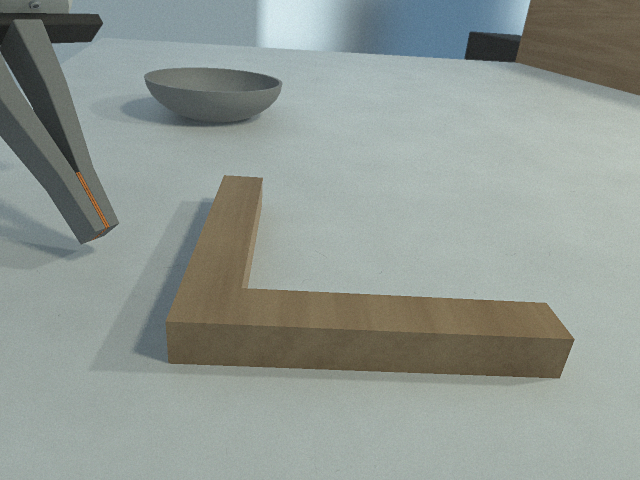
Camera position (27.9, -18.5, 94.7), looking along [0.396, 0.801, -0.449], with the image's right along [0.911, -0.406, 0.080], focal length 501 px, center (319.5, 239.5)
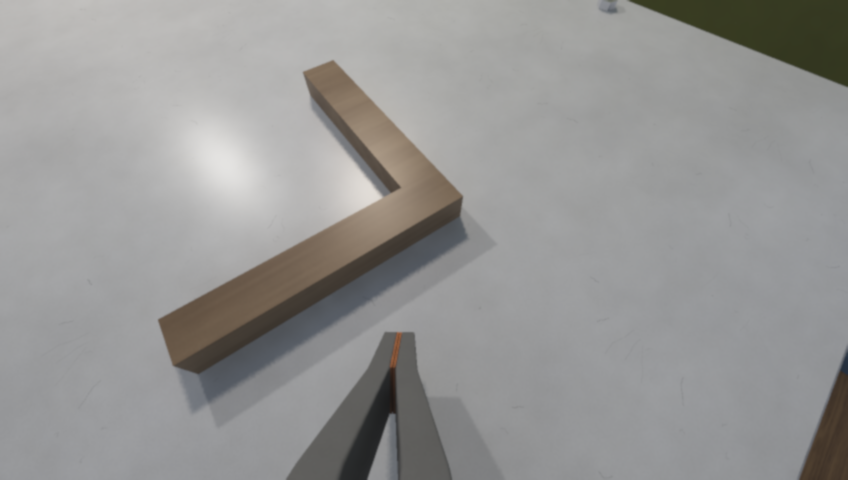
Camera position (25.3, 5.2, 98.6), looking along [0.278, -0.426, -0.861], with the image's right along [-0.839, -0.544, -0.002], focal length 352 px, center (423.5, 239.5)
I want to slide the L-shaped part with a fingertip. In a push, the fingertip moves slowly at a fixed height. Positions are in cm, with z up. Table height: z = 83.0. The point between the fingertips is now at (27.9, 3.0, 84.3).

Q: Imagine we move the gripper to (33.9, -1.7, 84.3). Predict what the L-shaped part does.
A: It slides along with almost no turn.
